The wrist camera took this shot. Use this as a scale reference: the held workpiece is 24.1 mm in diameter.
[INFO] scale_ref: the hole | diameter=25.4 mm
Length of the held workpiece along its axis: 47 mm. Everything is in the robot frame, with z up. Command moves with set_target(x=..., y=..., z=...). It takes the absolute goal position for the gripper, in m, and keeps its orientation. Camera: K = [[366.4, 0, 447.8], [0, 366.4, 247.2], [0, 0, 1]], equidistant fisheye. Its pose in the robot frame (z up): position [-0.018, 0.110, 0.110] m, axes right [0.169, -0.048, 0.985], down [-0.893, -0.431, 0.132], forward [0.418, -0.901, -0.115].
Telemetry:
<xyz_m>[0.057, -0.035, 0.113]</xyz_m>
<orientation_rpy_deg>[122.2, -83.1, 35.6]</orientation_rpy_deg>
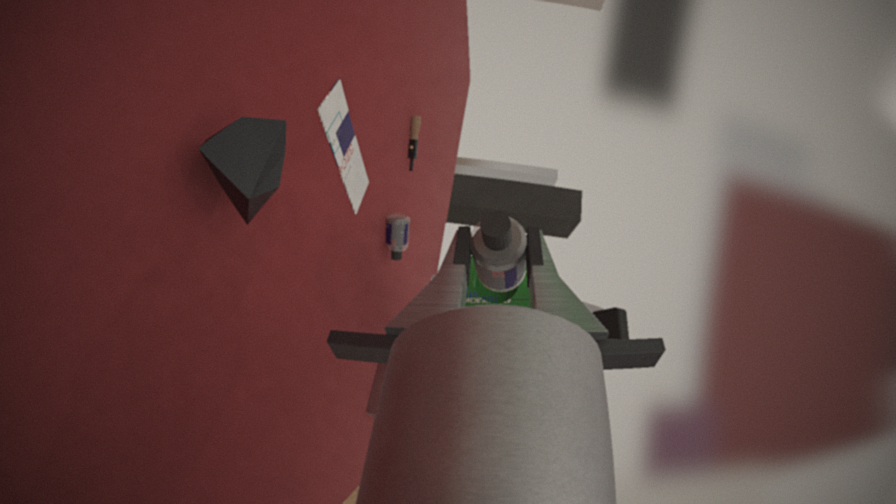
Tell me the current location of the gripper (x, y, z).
[0.057, -0.035, 0.113]
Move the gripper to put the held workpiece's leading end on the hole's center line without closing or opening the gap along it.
set_target(x=0.060, y=-0.035, z=0.110)
